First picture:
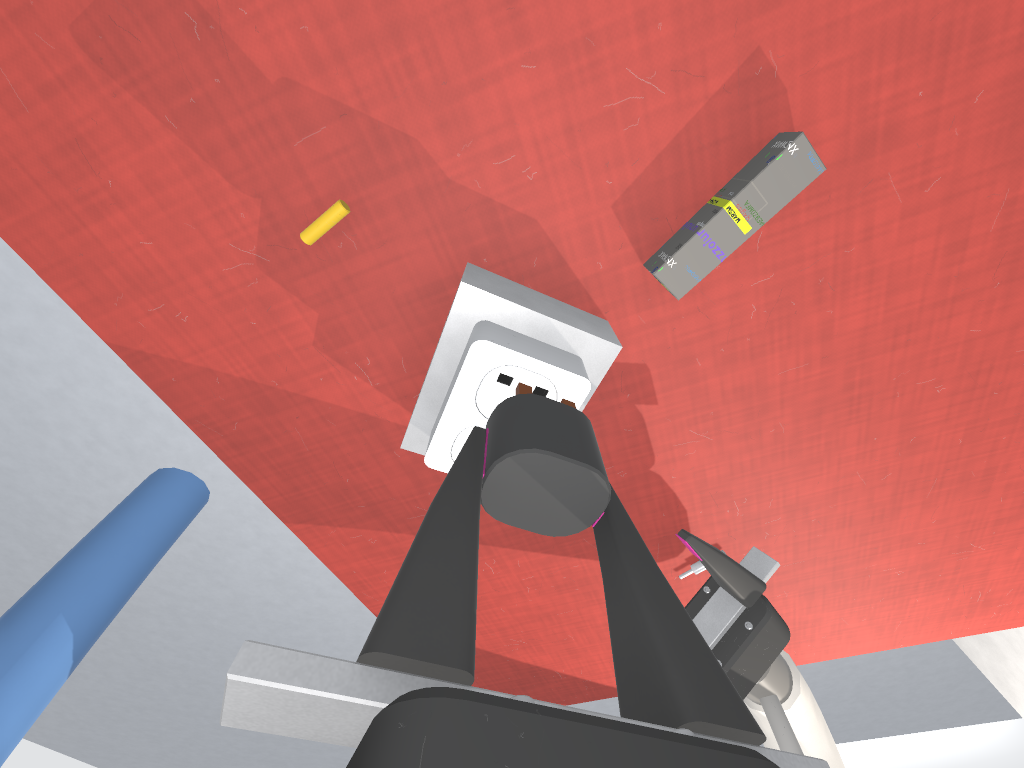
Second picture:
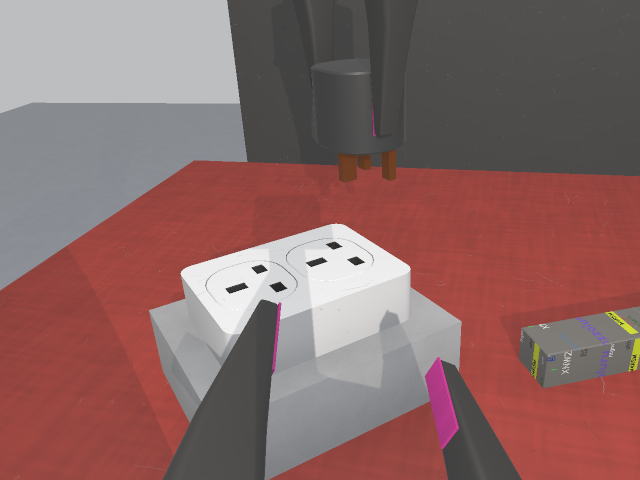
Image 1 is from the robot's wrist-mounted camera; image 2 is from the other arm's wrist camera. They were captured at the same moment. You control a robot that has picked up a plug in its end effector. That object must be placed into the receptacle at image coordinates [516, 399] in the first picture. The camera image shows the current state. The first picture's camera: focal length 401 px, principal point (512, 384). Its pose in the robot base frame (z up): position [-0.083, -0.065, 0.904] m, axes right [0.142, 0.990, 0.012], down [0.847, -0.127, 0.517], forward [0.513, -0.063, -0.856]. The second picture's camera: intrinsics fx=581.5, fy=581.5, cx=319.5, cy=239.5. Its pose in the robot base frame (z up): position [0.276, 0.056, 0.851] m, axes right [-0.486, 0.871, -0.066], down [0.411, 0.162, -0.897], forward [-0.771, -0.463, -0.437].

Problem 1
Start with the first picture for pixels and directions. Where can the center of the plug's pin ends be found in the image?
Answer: (536, 411)
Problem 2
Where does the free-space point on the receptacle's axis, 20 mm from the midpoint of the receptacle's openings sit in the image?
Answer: (517, 419)
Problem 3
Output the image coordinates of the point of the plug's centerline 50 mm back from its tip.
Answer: (544, 487)
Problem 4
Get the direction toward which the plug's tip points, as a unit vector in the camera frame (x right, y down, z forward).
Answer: [0.00, -0.49, 0.87]
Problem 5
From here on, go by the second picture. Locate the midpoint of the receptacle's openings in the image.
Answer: (329, 258)
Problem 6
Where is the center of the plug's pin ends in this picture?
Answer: (360, 177)
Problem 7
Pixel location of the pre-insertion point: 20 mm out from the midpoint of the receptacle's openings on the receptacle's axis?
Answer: (326, 223)
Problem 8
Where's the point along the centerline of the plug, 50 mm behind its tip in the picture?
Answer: (357, 75)
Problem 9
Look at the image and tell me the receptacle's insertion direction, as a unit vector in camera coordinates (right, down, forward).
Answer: [0.07, 0.90, 0.44]
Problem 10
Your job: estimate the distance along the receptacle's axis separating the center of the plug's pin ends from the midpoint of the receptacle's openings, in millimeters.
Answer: 40 mm
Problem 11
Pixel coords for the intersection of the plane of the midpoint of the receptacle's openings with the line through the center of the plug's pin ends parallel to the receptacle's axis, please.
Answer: (363, 247)
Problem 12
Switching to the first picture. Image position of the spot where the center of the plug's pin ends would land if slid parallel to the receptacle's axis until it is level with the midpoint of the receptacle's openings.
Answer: (532, 370)
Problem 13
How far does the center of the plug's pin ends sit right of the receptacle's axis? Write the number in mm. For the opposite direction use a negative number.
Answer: 10
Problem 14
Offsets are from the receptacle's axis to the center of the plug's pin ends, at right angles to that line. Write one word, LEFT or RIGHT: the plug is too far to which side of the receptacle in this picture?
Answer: RIGHT
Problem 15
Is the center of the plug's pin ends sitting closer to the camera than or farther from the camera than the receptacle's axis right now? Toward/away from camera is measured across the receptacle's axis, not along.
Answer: Closer
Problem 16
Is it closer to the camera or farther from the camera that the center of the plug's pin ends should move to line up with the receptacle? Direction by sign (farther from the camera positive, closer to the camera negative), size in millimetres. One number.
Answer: 18
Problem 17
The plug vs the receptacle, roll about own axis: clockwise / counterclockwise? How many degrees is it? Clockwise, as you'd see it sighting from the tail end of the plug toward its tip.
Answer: 0°
